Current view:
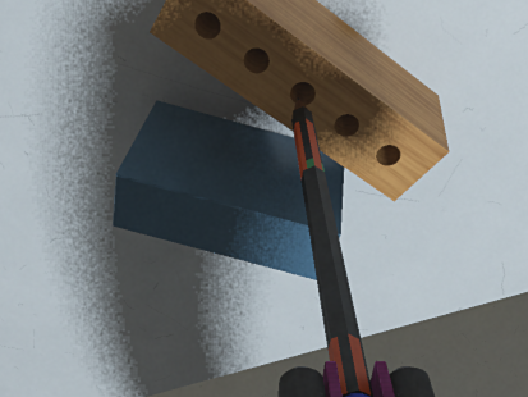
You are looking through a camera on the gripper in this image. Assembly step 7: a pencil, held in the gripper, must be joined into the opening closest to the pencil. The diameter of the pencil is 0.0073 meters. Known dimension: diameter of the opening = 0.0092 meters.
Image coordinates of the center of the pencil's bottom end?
(298, 98)
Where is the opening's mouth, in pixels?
(302, 94)
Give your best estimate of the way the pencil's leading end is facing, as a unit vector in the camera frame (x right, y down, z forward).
[0.00, -0.67, 0.74]
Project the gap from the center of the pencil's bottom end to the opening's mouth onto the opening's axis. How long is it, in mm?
2.4 mm
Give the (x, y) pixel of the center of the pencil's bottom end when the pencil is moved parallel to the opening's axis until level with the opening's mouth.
(298, 95)
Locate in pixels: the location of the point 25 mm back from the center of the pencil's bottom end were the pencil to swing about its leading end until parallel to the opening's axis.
(291, 133)
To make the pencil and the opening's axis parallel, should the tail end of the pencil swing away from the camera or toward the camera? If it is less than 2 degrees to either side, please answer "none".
away
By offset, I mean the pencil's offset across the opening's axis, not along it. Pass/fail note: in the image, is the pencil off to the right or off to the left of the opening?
Off to the left
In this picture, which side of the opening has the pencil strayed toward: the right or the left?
It has strayed toward the left.
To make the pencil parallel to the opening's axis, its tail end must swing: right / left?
left
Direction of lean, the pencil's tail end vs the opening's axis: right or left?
right
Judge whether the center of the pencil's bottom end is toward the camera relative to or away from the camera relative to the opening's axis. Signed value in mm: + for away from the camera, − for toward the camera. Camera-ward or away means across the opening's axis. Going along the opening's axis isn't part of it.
0.8
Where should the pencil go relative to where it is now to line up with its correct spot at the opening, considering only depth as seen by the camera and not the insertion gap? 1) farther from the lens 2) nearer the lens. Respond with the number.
2
